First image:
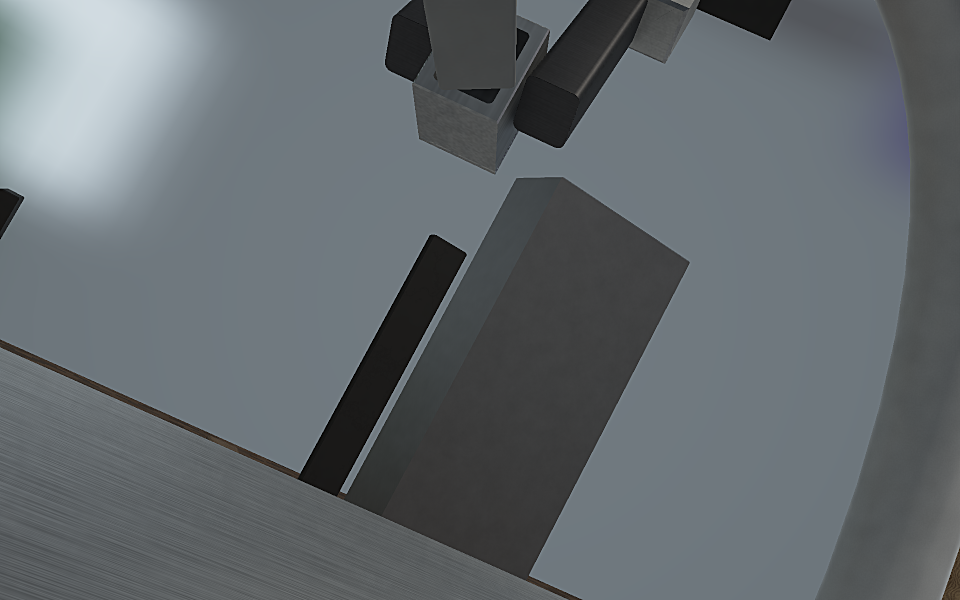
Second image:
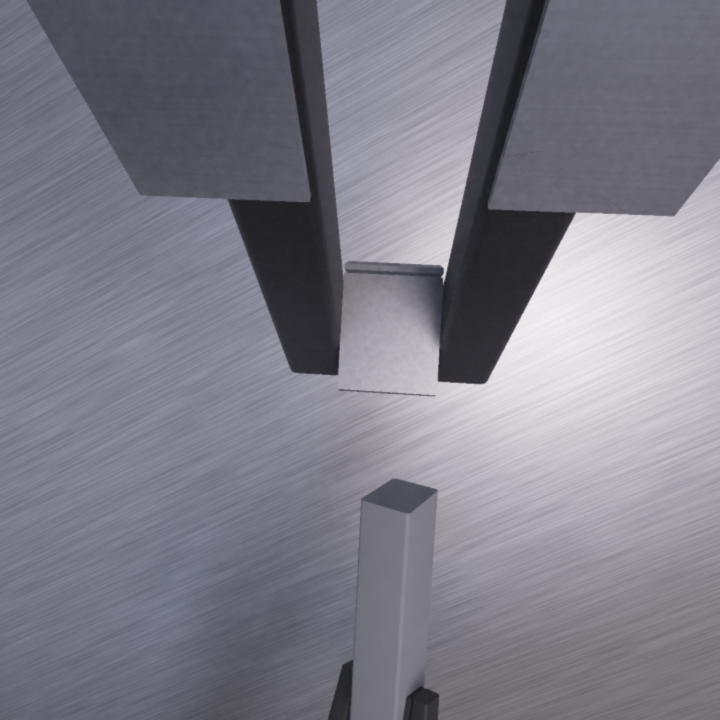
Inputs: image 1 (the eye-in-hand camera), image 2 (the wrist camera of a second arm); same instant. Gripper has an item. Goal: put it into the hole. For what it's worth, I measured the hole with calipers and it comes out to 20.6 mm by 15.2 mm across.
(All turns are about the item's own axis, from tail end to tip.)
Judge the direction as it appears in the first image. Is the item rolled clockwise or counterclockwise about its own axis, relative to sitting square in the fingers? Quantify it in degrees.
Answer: 0°

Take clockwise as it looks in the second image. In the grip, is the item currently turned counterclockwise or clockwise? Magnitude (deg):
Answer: 0°
